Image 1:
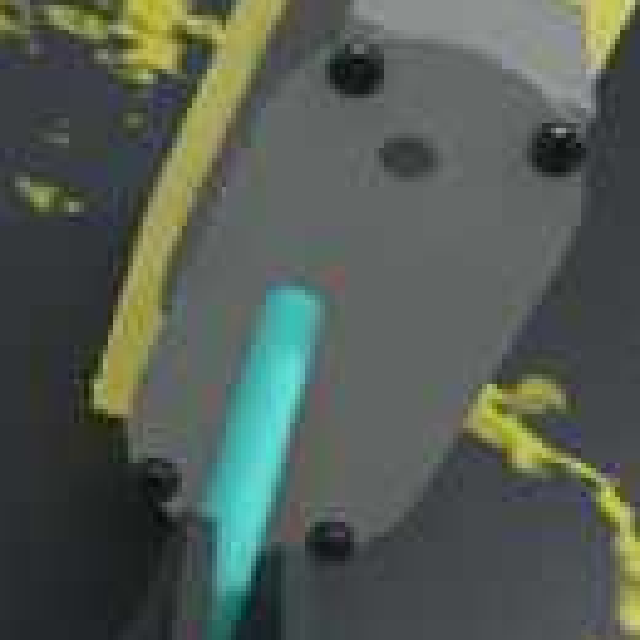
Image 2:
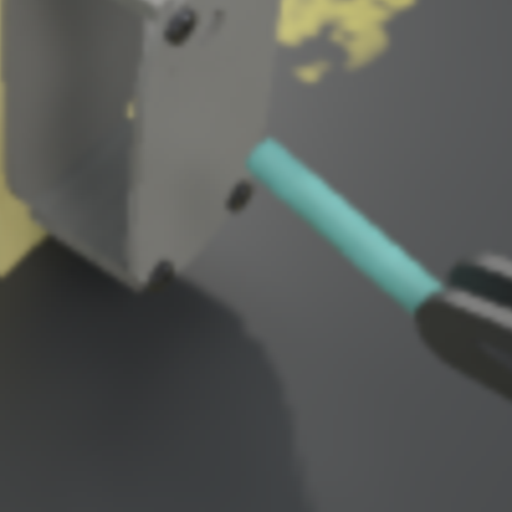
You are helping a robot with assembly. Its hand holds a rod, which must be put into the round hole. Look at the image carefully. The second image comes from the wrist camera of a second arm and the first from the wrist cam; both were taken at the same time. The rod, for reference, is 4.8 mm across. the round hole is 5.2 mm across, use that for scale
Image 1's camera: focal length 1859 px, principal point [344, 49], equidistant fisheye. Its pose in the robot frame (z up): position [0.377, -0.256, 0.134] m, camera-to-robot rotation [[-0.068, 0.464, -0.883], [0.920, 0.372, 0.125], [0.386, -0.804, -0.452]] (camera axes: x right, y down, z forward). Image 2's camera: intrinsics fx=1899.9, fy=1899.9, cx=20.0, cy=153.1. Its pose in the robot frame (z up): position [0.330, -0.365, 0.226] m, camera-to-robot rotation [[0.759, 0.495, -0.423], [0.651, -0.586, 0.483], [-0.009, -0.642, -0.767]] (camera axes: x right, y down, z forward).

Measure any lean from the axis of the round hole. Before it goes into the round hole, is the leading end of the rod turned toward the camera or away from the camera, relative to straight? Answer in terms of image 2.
toward

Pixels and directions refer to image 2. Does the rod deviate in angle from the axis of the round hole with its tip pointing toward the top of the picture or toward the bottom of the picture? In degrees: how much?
10° up

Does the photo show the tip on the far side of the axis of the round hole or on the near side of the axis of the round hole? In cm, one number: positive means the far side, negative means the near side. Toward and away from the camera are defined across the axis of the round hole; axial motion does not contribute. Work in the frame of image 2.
0.45

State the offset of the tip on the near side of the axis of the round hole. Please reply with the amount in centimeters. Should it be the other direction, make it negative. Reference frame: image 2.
-0.45

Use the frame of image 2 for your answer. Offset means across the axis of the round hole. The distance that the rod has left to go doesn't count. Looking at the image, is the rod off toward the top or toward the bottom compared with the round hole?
It's off toward the bottom of the image.

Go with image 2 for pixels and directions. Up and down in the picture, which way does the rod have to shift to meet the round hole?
Up
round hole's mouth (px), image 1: [406, 161]
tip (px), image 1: [294, 304]
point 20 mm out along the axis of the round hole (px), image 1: [396, 298]
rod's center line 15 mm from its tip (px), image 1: [253, 446]
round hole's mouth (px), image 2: [210, 28]
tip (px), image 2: [256, 151]
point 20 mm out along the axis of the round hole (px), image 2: [346, 107]
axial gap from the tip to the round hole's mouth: 1.17 cm
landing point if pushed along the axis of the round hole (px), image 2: [180, 105]
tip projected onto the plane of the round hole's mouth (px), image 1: [306, 226]
